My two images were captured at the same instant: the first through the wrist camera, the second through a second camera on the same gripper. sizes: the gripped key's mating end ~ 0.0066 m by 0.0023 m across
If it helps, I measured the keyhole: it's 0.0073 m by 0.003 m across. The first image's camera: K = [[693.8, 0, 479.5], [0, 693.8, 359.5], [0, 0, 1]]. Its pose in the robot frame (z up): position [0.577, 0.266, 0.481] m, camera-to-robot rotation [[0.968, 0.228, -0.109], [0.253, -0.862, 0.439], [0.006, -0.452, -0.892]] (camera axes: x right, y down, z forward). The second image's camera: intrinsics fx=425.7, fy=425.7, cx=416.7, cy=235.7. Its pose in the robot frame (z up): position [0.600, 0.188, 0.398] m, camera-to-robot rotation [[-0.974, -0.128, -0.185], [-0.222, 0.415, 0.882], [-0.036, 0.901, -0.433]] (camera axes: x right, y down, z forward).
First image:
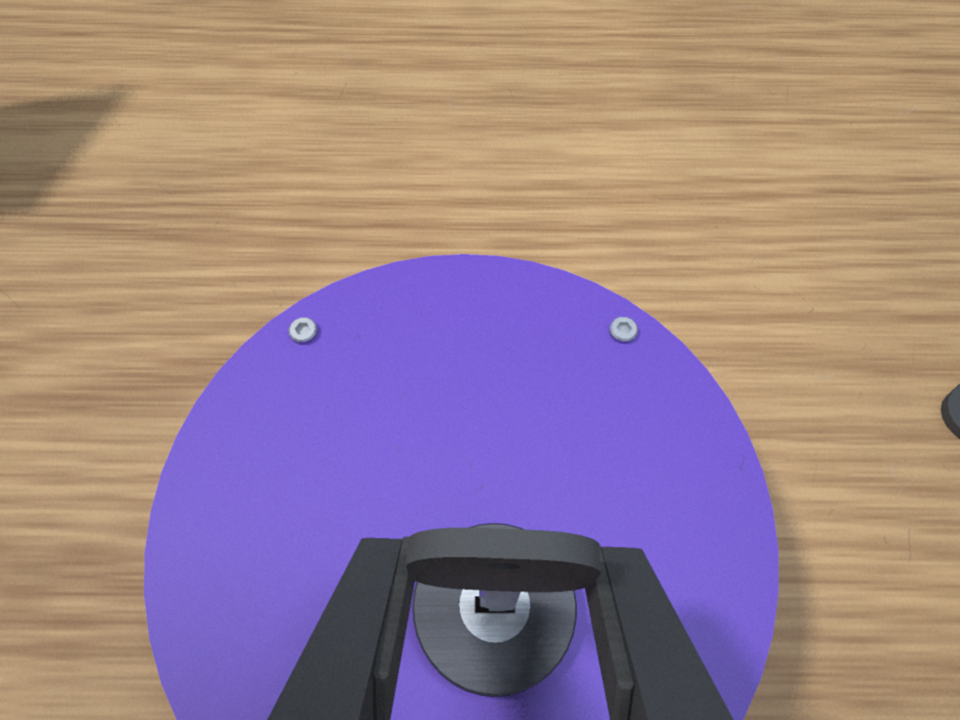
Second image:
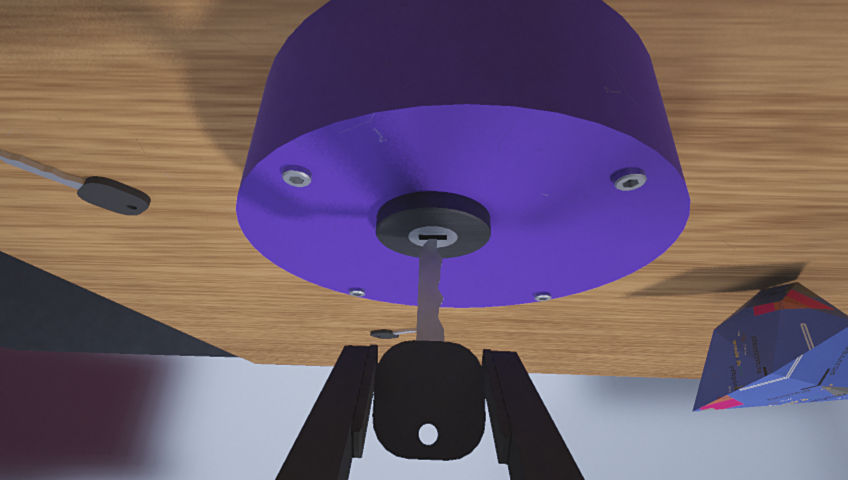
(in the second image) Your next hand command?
Roll the gripped key 2.4° counterclockwise, as seen from its rear end. Then slide it straight in.
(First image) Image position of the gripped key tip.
(494, 604)
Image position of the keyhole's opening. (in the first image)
(494, 604)
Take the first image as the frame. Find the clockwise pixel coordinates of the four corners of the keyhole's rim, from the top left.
(474, 595), (514, 595), (515, 613), (474, 613)
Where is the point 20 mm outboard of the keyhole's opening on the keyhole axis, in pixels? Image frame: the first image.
(498, 586)
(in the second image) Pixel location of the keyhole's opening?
(432, 237)
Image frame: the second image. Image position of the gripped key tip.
(432, 240)
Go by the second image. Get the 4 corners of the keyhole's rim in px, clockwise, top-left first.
(418, 234), (447, 234), (446, 240), (418, 239)
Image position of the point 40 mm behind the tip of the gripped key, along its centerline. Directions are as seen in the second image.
(428, 409)
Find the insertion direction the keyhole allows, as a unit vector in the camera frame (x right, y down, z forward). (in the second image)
[0.04, -0.90, 0.43]
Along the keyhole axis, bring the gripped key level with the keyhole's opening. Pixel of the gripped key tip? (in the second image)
(432, 237)
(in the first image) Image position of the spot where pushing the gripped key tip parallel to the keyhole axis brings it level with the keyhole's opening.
(494, 604)
